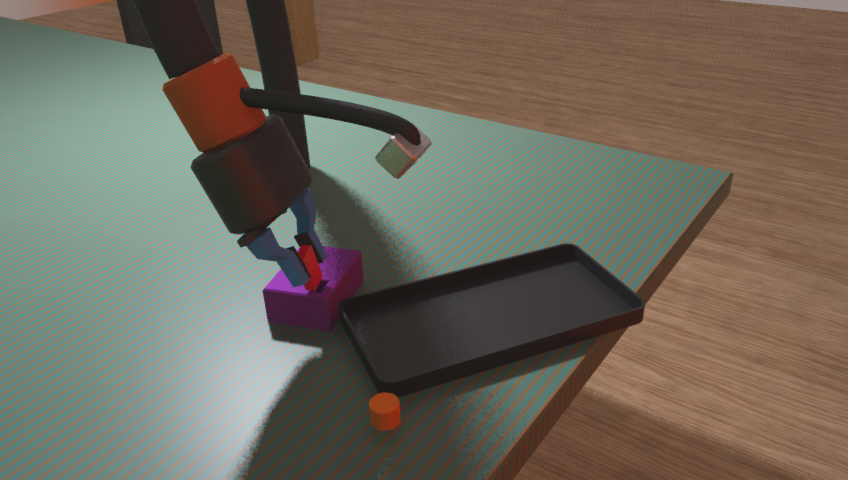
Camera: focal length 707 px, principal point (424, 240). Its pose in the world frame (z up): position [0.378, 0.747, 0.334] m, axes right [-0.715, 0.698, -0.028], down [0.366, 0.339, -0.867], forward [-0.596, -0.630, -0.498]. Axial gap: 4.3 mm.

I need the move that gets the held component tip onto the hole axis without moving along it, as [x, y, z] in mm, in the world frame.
[-3.9, 0.0, 0.0]
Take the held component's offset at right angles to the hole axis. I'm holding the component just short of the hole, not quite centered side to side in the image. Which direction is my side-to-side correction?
Rightward.
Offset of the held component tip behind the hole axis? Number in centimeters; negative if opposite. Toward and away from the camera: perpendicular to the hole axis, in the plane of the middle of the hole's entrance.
-0.21
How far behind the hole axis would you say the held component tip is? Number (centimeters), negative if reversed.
-0.21
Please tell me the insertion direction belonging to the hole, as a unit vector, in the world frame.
[0.00, 0.00, -1.00]
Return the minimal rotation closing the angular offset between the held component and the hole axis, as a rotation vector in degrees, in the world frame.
[3, -14, 0]
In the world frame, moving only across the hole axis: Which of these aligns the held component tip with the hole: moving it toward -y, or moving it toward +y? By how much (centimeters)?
0.00 cm
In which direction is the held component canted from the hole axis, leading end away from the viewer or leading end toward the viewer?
Away
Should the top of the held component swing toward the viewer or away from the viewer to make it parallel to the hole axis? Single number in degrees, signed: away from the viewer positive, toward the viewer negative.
10
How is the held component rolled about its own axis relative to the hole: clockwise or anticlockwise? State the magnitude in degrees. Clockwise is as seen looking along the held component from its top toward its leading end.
1° clockwise
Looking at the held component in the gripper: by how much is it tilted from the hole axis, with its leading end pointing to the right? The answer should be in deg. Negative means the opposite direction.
11
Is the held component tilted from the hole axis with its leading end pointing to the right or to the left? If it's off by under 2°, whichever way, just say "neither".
Right
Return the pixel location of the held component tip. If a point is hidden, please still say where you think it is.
(314, 283)
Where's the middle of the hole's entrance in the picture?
(319, 285)
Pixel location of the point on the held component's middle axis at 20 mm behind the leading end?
(307, 265)
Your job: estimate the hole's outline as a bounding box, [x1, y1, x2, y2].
[309, 279, 328, 292]
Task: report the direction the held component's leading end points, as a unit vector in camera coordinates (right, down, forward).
[0.17, 0.73, 0.66]
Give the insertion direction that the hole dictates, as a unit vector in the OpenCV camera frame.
[0.03, 0.87, 0.50]
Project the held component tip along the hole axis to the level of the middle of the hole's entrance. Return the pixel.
(315, 287)
